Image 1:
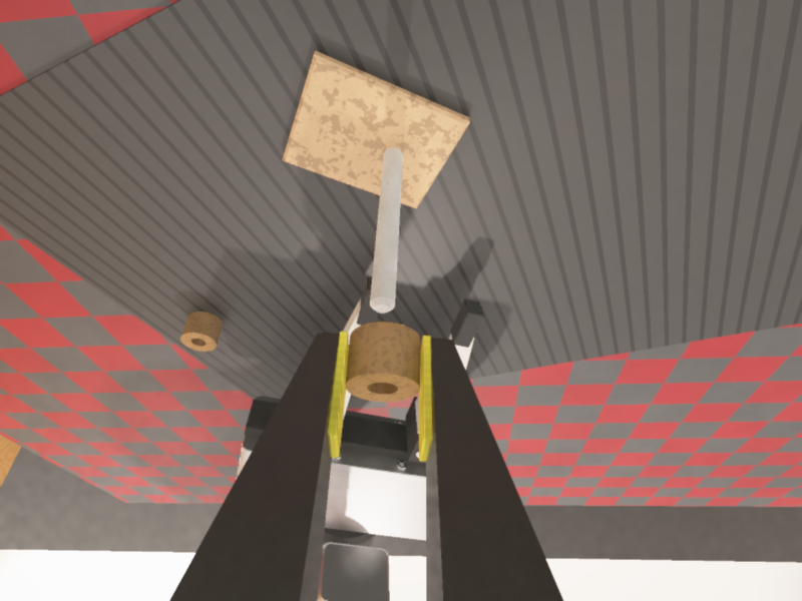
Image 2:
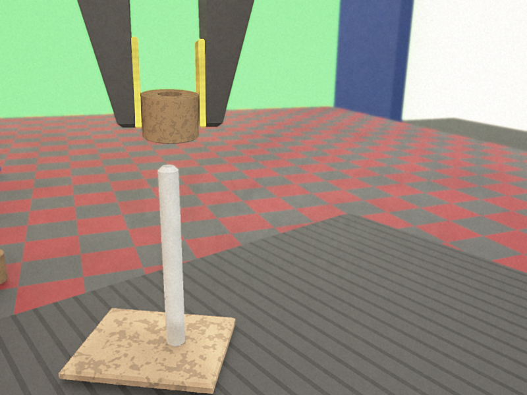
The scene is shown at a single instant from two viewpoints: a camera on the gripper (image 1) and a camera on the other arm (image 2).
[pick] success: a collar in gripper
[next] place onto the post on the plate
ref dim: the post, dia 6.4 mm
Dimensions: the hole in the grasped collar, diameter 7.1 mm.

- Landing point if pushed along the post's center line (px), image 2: [172, 165]

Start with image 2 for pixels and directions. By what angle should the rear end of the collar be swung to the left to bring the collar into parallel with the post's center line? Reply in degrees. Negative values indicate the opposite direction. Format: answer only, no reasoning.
+1

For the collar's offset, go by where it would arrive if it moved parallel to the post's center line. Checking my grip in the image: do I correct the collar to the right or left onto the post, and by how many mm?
Left, 1 mm

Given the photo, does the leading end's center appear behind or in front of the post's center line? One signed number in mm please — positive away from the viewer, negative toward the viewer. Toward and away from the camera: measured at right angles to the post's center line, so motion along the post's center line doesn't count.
+1
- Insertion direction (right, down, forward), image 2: [-0.02, 0.95, 0.30]
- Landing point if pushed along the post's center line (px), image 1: [387, 307]
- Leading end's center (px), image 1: [385, 338]
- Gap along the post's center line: 9 mm
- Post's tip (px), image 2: [168, 166]
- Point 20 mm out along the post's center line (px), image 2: [165, 101]
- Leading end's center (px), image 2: [170, 136]
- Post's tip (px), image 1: [382, 308]
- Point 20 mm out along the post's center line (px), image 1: [376, 378]
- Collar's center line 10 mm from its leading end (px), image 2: [170, 103]

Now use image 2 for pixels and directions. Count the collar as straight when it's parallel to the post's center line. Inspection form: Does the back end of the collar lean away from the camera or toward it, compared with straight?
The back end leans 5° toward the camera.

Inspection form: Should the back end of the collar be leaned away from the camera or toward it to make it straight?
The back end should be leaned 5° away from the camera.
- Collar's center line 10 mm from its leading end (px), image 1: [383, 376]

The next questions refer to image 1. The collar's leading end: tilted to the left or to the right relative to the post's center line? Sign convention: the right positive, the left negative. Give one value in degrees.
-1
